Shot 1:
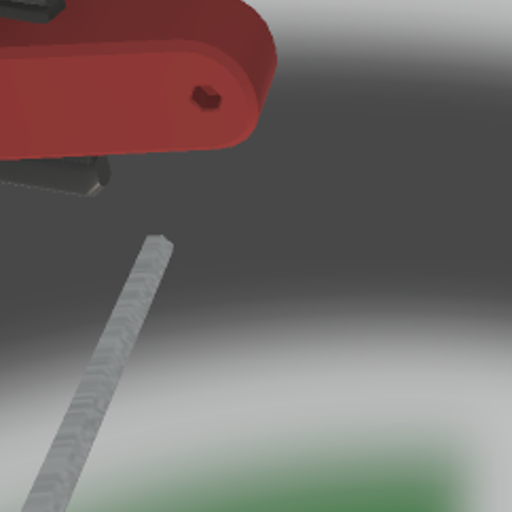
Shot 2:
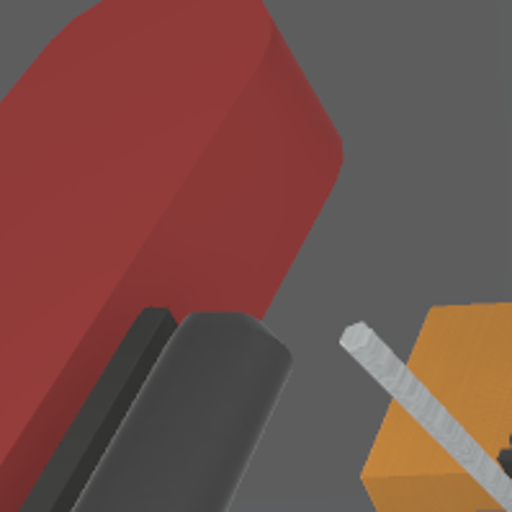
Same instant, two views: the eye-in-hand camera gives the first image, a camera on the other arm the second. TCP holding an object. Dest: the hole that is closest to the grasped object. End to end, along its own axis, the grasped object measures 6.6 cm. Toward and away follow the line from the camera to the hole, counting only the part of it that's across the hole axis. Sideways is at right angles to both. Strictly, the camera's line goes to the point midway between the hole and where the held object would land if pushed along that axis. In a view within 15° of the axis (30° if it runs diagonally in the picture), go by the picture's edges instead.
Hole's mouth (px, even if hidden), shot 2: [256, 171]
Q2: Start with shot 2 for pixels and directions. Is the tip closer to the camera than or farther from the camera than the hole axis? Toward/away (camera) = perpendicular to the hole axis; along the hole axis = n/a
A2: Farther
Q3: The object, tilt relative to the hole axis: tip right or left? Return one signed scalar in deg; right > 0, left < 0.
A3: -5.0
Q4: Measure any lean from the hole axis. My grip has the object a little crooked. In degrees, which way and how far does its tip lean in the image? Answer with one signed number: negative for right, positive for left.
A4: 5.0°
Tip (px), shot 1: [159, 245]
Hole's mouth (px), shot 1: [205, 98]
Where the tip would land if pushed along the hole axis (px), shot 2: [233, 162]
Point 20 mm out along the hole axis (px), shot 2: [341, 295]
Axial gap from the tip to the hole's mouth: 29.3 mm
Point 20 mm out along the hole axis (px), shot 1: [167, 182]
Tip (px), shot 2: [354, 335]
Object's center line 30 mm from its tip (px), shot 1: [81, 424]
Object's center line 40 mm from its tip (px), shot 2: [492, 478]
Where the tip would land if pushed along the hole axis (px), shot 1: [215, 113]
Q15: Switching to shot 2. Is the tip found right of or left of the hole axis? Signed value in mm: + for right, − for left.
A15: -1.1
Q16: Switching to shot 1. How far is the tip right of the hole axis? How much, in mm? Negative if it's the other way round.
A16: 1.8
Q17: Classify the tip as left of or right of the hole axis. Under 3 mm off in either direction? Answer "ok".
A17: ok
